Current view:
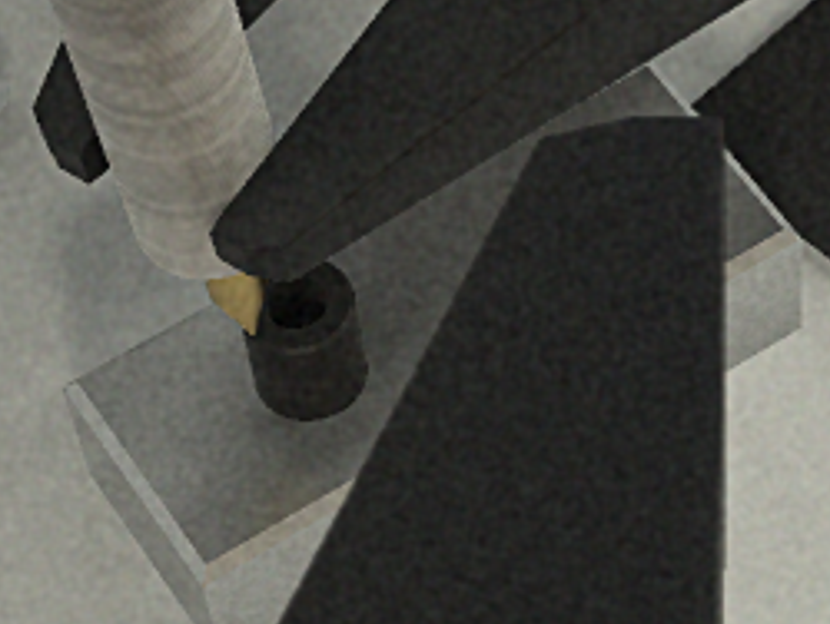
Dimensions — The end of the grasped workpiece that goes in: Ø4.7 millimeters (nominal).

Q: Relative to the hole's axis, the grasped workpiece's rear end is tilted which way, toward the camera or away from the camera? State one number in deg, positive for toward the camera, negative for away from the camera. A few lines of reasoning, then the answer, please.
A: If it were straight, the grasped workpiece would be seen about 33° from end-on
It's seen about 33° from end-on
Its rear end leans 33 - 33 = 0°
=> 0
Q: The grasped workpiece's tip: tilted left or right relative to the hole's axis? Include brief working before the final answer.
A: Tip at (252, 330)
30 mm back along its center line: (183, 122)
If it were straight, that would be at (204, 116)
The difference has a component of 21.8 px left
At about 13.65 px/mm, that's 21.8 / 13.65 = 1.6 mm
Its rear end leans asin(1.6 / 30) = 3° that way, so its tip points right
=> Right
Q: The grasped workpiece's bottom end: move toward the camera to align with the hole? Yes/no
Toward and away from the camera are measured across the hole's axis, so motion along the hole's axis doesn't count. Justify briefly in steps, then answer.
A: Tip at (252, 330), hole at (296, 302)
Gap along the axis ≈ 1.9 mm
Pushed straight in, it lands at (255, 343)
Its miss has a component of 31.6 px toward the camera
Scale that way ≈ 10.32 px/mm
Offset = 31.6 / 10.32 = 3.1 mm
=> No
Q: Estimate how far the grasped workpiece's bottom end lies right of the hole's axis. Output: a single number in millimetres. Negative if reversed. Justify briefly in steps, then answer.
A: Tip at (252, 330), hole at (296, 302)
Gap along the axis ≈ 1.9 mm
Pushed straight in, it lands at (255, 343)
Its miss has a component of 48.6 px left
Scale that way ≈ 12.43 px/mm
Offset = 48.6 / 12.43 = 3.9 mm
=> -3.9
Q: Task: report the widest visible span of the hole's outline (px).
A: 62 px
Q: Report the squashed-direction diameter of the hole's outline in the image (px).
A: 52 px
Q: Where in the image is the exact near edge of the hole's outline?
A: (302, 327)
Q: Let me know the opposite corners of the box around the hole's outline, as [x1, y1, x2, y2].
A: [265, 276, 327, 328]
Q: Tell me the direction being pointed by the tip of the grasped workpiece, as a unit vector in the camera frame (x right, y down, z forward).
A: [0.04, 0.52, 0.85]
